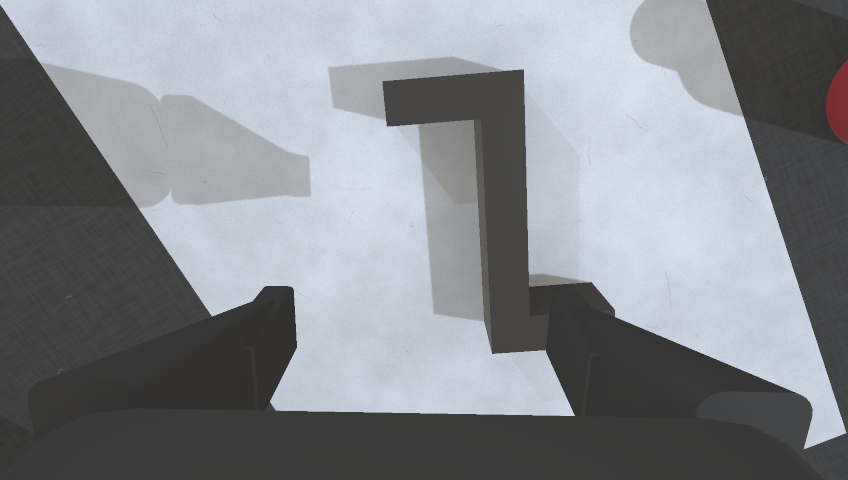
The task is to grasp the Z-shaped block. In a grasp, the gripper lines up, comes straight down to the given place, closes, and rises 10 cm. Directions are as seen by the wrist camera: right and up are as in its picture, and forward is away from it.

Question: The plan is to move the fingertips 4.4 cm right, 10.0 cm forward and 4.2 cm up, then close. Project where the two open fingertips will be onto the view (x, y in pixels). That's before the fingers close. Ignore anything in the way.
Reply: (445, 193) and (591, 195)

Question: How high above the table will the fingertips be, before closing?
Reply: 1.1 cm

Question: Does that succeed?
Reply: Yes.

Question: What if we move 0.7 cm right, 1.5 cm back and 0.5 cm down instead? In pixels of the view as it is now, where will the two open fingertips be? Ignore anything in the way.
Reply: (311, 347) and (594, 352)
